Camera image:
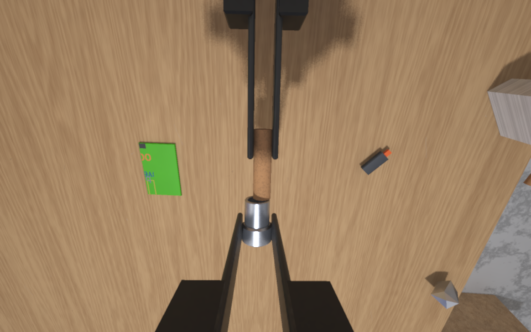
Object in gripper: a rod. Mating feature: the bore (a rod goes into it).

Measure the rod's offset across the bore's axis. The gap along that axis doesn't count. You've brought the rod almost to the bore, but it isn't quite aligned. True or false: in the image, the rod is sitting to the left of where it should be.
False
